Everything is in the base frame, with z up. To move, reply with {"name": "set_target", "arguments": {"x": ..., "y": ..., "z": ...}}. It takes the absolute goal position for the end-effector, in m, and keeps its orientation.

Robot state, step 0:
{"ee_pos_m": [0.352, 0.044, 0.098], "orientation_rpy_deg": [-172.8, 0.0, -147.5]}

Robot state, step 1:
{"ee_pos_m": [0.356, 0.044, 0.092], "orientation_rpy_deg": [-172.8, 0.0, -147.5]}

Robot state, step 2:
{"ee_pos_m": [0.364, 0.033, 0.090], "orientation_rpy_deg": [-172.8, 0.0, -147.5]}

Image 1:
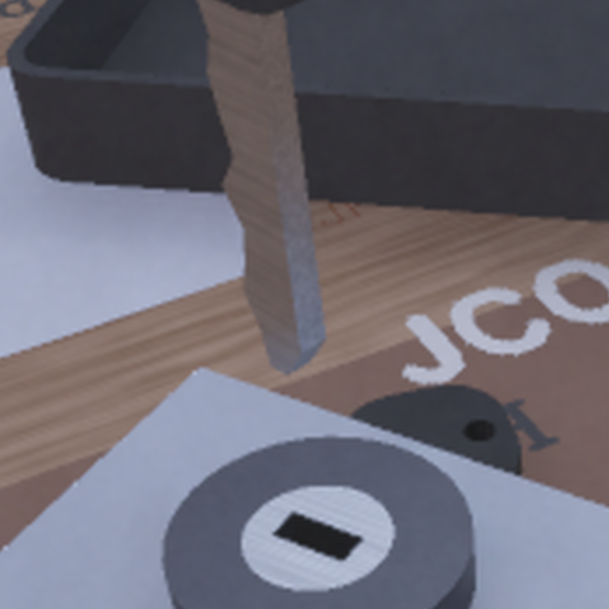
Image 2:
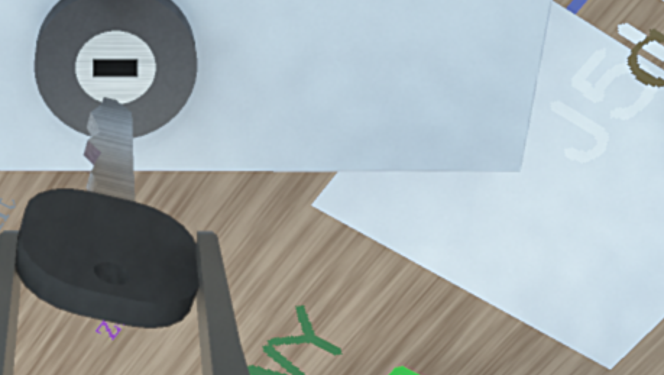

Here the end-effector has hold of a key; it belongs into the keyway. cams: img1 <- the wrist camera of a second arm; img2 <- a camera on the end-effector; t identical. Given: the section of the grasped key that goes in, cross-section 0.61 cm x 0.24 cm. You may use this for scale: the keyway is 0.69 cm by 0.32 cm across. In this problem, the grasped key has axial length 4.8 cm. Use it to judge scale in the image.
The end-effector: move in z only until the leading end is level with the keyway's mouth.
{"name": "set_target", "arguments": {"x": 0.364, "y": 0.033, "z": 0.074}}
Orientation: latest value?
[-172.8, 0.0, -147.5]
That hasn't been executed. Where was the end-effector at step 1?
[0.356, 0.044, 0.092]
